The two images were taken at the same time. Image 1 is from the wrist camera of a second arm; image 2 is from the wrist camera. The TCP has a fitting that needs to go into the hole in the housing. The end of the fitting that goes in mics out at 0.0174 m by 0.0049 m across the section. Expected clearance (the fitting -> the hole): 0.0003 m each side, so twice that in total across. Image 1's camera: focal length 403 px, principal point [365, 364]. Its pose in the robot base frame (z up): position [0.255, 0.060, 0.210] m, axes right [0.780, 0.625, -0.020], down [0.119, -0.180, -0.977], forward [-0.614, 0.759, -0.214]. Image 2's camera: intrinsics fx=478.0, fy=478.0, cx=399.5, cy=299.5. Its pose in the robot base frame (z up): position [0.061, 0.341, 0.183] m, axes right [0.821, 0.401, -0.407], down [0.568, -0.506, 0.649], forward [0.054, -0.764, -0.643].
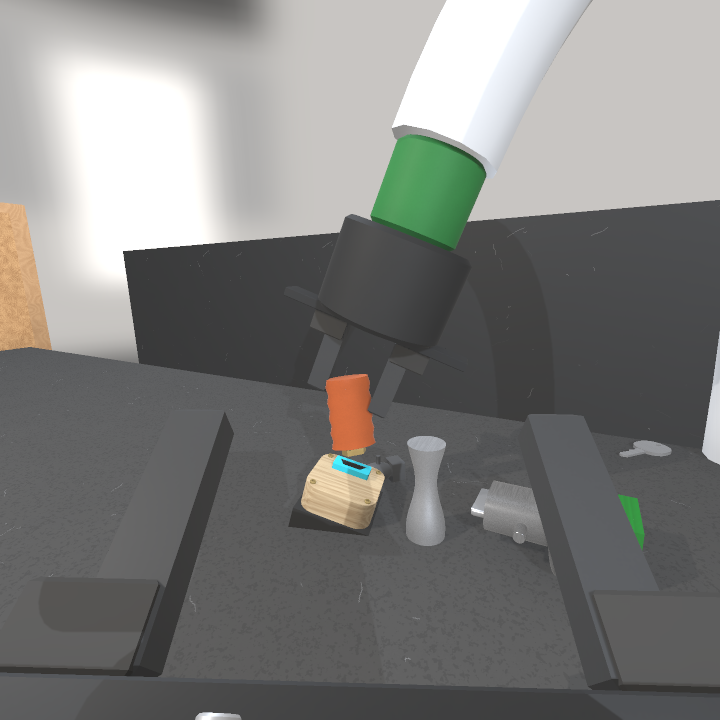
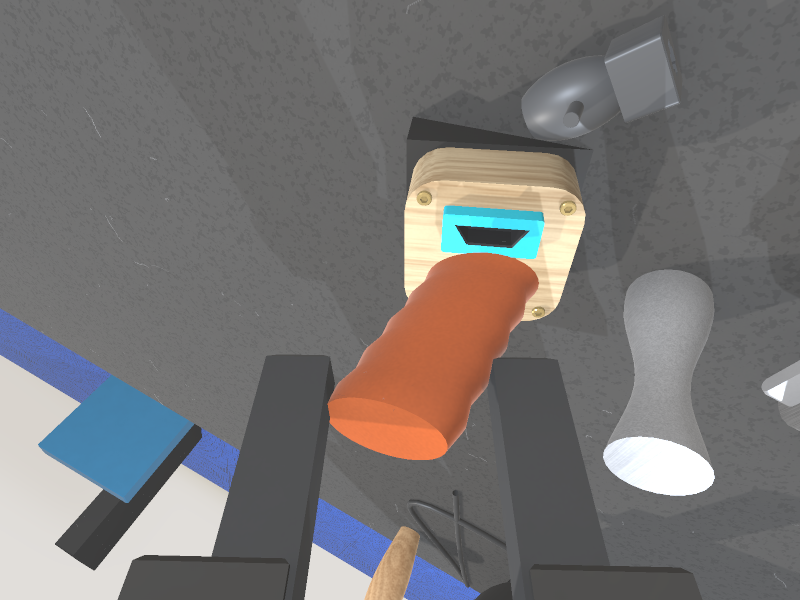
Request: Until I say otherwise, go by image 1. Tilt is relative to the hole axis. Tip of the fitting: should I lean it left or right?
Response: Left.

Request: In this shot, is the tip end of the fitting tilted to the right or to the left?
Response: It's tilted to the right.

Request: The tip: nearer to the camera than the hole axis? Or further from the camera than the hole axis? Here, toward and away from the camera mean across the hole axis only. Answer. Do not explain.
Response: nearer

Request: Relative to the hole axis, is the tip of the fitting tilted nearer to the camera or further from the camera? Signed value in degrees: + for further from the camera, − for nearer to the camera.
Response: -5

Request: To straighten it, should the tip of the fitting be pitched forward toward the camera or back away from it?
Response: The tip should be pitched back away from the camera.

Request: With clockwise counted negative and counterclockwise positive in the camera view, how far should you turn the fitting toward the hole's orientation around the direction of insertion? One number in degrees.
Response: -27°

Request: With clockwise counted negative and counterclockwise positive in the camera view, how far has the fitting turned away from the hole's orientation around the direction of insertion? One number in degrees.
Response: +27°
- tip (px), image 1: [355, 454]
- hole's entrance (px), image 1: [352, 465]
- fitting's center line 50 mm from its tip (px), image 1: [347, 385]
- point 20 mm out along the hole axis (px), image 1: [359, 440]
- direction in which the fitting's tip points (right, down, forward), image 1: [0.09, 0.98, 0.15]
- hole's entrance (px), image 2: [490, 237]
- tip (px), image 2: [488, 267]
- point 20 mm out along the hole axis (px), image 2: [490, 287]
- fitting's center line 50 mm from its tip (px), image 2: [395, 407]
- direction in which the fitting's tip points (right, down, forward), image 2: [0.48, -0.59, 0.65]
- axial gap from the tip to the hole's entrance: 10 mm
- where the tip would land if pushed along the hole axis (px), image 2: [488, 244]
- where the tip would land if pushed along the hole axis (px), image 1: [351, 466]

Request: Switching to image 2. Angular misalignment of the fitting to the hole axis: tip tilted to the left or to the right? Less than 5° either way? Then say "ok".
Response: right

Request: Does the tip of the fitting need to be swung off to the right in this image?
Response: No.

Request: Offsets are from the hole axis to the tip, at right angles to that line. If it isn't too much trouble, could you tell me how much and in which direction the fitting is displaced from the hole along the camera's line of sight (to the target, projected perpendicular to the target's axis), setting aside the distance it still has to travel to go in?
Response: 2 mm away from the camera

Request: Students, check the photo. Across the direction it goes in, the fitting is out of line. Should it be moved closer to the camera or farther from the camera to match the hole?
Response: Closer
